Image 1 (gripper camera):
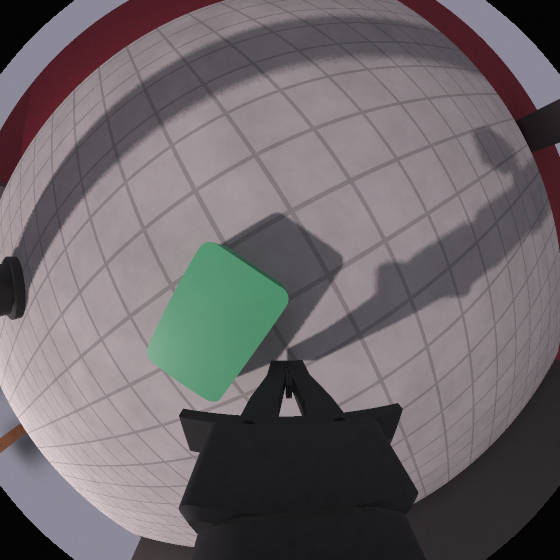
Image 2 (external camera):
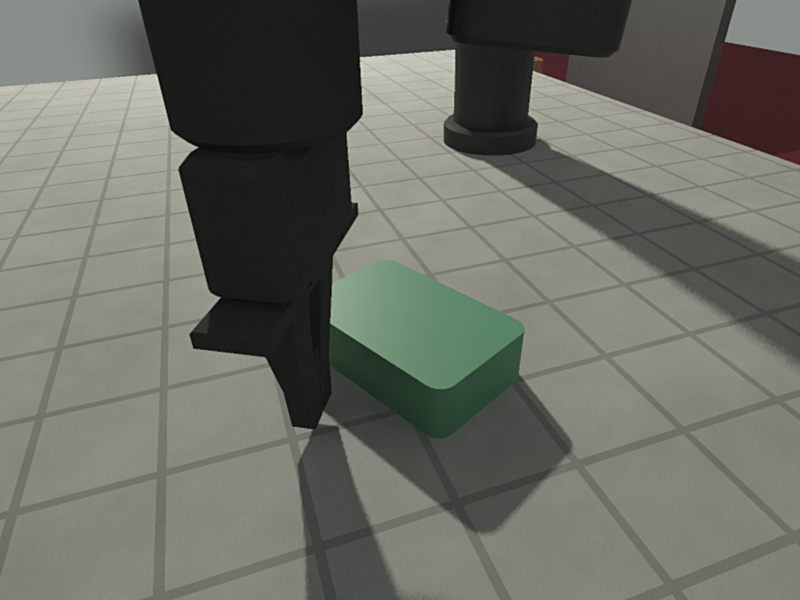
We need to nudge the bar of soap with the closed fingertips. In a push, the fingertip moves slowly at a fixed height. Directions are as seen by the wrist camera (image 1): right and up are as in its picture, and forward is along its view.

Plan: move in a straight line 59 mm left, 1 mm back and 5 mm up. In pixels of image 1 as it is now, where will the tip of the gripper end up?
(203, 357)

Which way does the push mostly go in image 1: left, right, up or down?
left

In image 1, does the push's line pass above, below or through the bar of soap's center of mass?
Below it

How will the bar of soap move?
It slides, and turns clockwise by about 35° (seen from above).
